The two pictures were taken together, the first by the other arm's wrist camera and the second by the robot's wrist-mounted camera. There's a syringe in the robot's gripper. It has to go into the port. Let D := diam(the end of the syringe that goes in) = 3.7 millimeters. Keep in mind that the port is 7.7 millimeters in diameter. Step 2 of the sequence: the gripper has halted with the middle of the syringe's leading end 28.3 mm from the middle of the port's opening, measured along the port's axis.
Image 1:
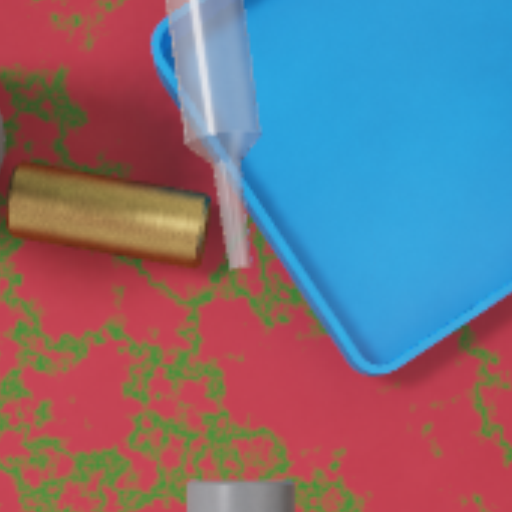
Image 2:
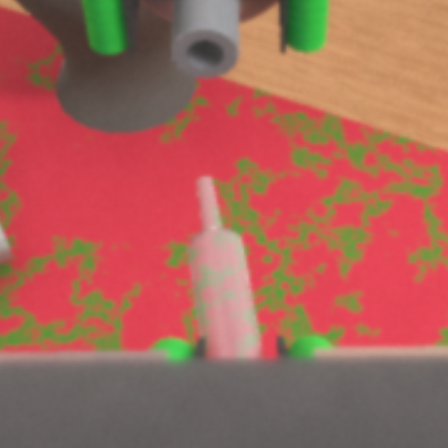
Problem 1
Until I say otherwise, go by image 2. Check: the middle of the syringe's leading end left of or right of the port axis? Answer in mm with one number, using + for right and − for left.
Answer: +0.4
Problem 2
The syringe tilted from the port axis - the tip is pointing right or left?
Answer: Left
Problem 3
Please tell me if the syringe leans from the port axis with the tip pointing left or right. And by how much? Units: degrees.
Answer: 7° left
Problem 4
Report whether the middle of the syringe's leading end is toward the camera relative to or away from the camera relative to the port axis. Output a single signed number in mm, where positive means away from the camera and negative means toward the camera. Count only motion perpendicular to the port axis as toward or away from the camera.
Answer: +5.8
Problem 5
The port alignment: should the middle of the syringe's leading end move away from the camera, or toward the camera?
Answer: Toward
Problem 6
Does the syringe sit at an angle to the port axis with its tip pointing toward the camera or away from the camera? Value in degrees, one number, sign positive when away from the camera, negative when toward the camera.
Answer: +6
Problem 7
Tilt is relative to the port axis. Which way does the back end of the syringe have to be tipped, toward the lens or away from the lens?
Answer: Away from the lens
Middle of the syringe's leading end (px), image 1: (240,267)
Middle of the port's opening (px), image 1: (240,480)
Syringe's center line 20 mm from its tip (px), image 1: (220,114)
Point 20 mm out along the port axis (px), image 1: (240,324)
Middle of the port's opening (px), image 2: (205,54)
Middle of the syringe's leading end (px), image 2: (204,181)
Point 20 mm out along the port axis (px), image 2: (203,128)
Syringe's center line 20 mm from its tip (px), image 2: (217,260)
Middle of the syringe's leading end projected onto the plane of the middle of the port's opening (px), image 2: (206,75)
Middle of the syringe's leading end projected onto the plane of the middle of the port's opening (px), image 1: (240,479)
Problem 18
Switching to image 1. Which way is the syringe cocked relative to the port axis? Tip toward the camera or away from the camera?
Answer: Away
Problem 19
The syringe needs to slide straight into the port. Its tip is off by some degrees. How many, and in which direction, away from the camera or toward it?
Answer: 6 degrees, away from the camera.
